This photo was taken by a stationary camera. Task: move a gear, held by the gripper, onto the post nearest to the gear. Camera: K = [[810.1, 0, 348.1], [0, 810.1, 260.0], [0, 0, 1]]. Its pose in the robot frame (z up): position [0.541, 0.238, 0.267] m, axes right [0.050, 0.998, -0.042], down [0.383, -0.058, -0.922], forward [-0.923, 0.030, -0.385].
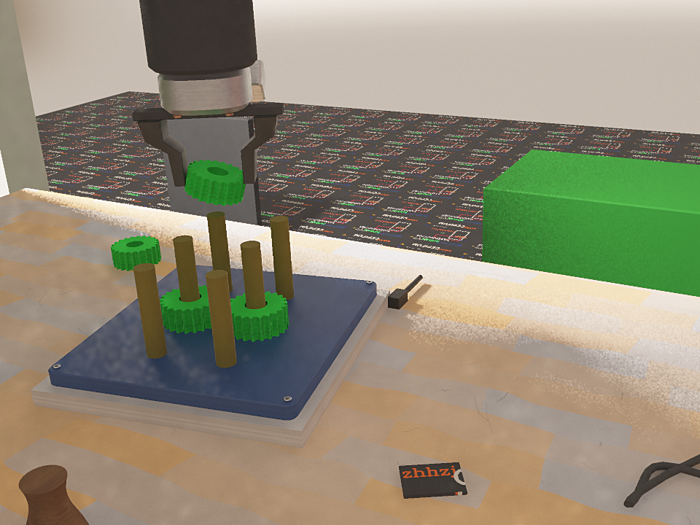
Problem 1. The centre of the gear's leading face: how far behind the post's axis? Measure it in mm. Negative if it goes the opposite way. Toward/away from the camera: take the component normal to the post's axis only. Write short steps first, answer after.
Leading end at [213, 193], post at [215, 214]
Gap along the axis ≈ 15.7 mm
Pushed straight on, it lands at [216, 214]
Its miss has a component of 0.1 px toward the viewer
Scale that way ≈ 0.45 px/mm
Offset = 0.1 / 0.45 = 0.2 mm
Answer: -0.2
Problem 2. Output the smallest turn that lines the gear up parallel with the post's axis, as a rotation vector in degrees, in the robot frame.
[16, -4, 0]
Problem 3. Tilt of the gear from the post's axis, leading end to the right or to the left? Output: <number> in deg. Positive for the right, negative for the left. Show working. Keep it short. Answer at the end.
Leading end at [213, 193]
10 mm back along its center line: [216, 180]
If it were straight, that would be at [212, 179]
The difference has a component of 3.9 px to the right
At about 1.46 px/mm, that's 3.9 / 1.46 = 2.7 mm
Its top leans asin(2.7 / 10) = 16° that way, so its leading end points to the left
Answer: -16
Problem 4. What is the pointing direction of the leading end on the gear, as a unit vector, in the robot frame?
[-0.06, -0.28, -0.96]
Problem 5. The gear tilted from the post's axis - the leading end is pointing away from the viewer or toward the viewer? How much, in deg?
Away, 6 deg
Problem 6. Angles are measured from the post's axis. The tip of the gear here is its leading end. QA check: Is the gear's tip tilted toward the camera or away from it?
The tip is tilted 6° away from the camera.
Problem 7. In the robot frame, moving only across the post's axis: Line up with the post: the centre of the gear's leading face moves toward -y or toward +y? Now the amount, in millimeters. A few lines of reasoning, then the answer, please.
Move to the right ≈ -0.3 mm, along [-0.13, 0.99, 0.00]
Move away from the viewer ≈ 0.3 mm, along [-0.99, -0.13, 0.00]
y: -0.3 × 0.99 + 0.3 × -0.13 = -0.3 mm
Answer: -y, 0.3 mm
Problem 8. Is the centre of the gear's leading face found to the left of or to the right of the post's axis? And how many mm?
Right, 0.3 mm
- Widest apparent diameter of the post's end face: 18 px
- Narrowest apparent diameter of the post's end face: 6 px
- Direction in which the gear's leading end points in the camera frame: [-0.24, 0.88, 0.42]
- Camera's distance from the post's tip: 58.2 cm
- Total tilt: 16 deg
